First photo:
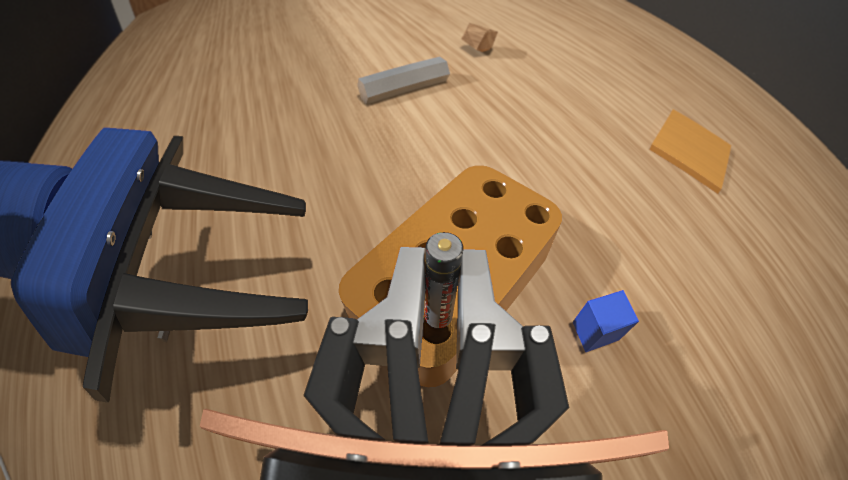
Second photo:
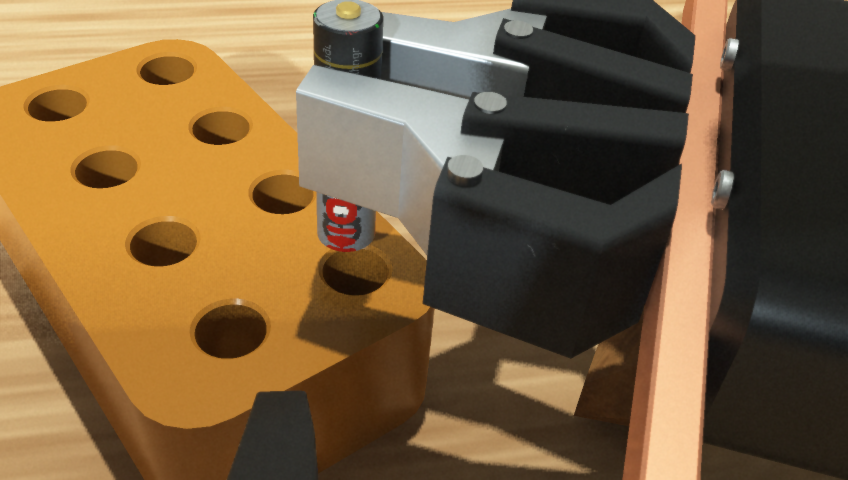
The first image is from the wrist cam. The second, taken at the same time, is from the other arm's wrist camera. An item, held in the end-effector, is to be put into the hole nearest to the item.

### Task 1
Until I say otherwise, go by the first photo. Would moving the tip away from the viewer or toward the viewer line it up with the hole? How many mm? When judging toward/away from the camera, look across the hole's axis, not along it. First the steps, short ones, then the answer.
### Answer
The first photo: tip at [438, 315], hole at [436, 328]
The second photo: tip at [346, 233], hole at [355, 268]
Let g be the gap along the axis, d the offset away from the first photo's camera, and s the offset to the right in the first photo
s ≈ 0.8 mm
In the first photo it looks 4.9 mm out along the axis: 0.39 g + 0.92 d - 0.01 s = 4.9
In the second photo it looks 6.2 mm out along the axis: 0.7 g + 0.2 d + 0.69 s = 6.2
Solving: g = 7.4 mm, d = 2.2 mm
Answer: Toward, 2.2 mm
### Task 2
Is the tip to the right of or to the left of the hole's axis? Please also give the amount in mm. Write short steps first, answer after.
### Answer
Tip at [438, 315], hole at [436, 328]
Gap along the axis ≈ 7.6 mm
Pushed straight in, it lands at [438, 323]
Its miss has a component of 1.9 px to the right
Scale that way ≈ 2.56 px/mm
Offset = 1.9 / 2.56 = 0.7 mm
Answer: Right, 0.7 mm
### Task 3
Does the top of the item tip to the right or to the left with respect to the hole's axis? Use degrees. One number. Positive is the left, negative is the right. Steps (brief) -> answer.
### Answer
Tip at [438, 315]
30 mm back along its center line: [442, 273]
If it were straight, that would be at [440, 273]
The difference has a component of 2.4 px to the right
At about 3.27 px/mm, that's 2.4 / 3.27 = 0.7 mm
Its top leans asin(0.7 / 30) = 1° that way, so its tip points to the left
Answer: -1
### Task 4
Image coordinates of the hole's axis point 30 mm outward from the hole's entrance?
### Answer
[437, 291]
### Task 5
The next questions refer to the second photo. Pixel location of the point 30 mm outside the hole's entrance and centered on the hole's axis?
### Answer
[358, 140]
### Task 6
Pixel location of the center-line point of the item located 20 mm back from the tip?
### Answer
[347, 144]
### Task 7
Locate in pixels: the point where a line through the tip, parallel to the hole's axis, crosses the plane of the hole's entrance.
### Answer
[345, 263]
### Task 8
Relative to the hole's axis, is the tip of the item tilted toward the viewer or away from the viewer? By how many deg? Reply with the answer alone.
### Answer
Toward, 1 degree
